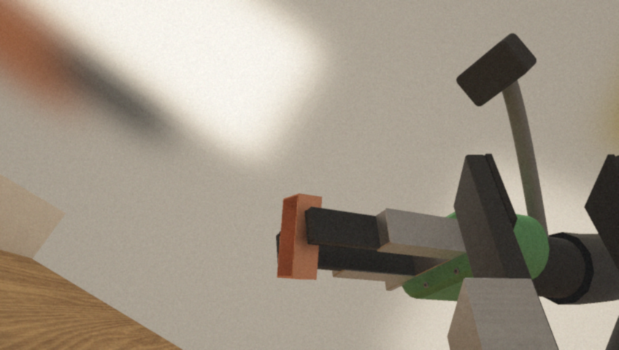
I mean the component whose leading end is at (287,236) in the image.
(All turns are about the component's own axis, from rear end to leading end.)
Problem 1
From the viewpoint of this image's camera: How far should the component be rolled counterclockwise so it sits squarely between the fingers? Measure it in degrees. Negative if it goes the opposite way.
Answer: 18

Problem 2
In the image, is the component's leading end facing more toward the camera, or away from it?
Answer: toward

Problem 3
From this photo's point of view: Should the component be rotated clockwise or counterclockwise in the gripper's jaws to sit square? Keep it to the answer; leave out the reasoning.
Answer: counterclockwise

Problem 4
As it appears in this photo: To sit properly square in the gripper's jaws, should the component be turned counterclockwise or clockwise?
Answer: counterclockwise
